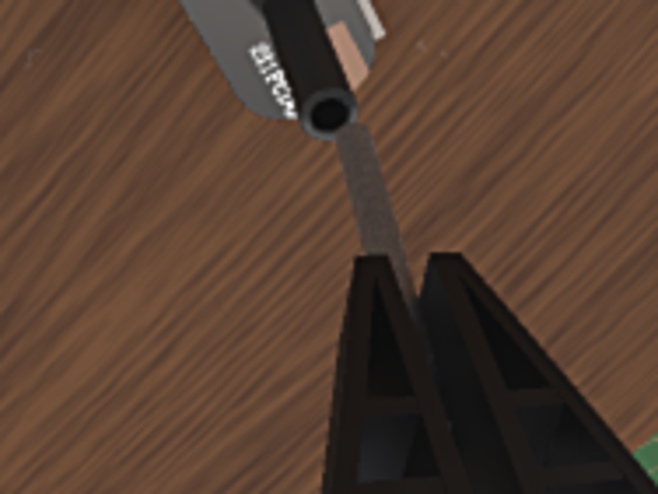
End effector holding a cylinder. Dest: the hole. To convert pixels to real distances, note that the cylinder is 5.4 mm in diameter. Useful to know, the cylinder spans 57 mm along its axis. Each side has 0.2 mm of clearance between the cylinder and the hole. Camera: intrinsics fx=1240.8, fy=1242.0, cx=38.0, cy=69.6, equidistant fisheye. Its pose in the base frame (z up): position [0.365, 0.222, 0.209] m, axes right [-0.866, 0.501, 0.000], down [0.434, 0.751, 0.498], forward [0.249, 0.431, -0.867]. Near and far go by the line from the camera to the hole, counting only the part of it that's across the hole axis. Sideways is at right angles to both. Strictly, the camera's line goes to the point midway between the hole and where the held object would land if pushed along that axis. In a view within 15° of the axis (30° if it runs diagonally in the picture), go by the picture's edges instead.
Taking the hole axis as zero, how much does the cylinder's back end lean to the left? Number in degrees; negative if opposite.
4

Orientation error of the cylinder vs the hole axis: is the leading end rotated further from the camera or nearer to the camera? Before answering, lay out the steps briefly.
If it were straight, the cylinder would be seen about 36° from end-on
It's seen about 43° from end-on
Its back end leans 43 - 36 = 7° further from the camera, so its leading end points nearer to the camera
Answer: Nearer

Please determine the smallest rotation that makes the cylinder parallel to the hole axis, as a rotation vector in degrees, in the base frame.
[7, -4, 0]

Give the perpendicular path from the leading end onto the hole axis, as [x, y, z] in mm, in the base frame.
[2.0, -0.8, 0.0]

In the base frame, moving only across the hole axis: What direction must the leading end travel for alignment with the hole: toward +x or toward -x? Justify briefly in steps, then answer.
Move to the right ≈ -2.1 mm, along [-1.00, 0.09, 0.00]
Move further from the camera ≈ -0.6 mm, along [0.09, 1.00, 0.00]
x: -2.1 × -1.0 + -0.6 × 0.09 = 2.0 mm
Answer: +x

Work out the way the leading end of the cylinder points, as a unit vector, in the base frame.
[-0.08, -0.12, -0.99]

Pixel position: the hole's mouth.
(329,116)

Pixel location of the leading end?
(352,134)

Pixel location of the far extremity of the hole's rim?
(335,131)

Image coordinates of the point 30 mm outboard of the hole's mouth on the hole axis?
(374,239)

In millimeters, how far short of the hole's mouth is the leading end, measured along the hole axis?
5.5 mm

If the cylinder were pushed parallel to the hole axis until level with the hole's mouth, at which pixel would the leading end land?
(344,114)

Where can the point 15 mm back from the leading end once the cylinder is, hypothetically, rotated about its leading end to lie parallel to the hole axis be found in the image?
(375,194)

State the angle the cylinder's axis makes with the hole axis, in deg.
8
